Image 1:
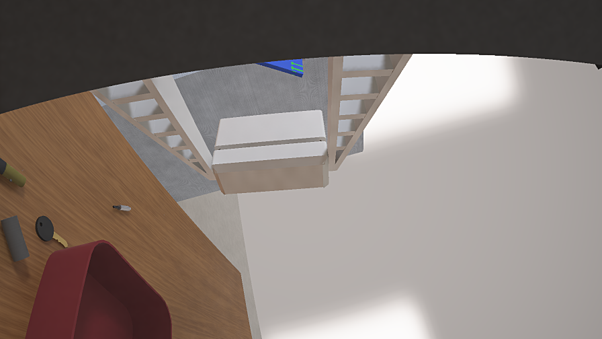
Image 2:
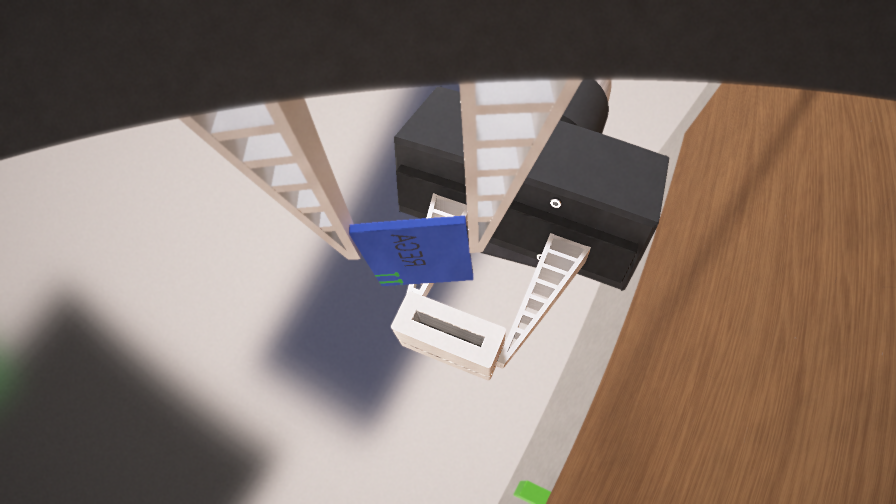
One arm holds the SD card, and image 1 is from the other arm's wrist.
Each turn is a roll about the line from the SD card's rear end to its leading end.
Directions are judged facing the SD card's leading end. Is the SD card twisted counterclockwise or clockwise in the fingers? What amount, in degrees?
0 degrees
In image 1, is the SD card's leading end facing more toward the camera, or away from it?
toward
